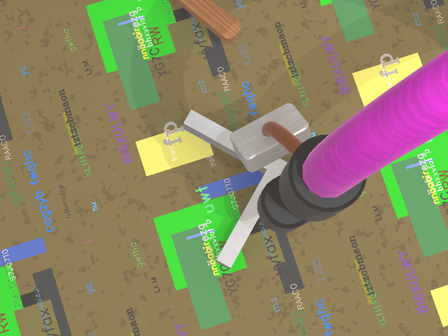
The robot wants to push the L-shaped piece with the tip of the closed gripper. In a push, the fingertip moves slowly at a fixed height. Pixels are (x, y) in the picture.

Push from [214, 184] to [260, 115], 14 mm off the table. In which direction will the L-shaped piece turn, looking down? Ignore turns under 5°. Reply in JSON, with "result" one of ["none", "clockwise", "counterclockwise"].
{"result": "clockwise"}
